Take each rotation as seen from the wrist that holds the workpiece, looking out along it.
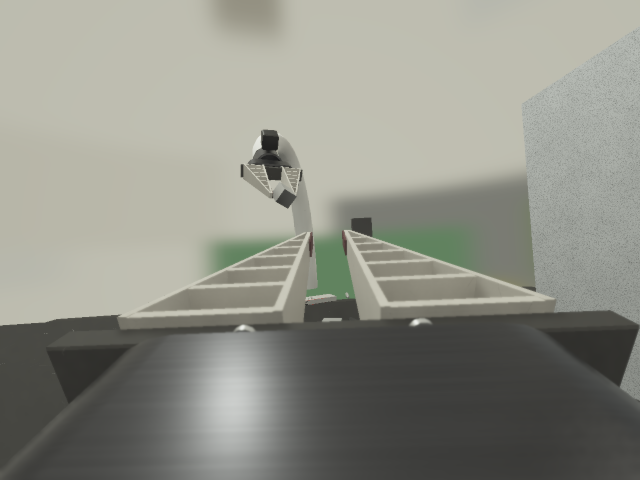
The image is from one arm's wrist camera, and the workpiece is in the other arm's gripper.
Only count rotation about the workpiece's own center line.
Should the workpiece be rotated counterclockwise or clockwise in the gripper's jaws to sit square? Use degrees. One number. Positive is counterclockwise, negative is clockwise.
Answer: -30.0
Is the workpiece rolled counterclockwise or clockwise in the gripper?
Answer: Counterclockwise
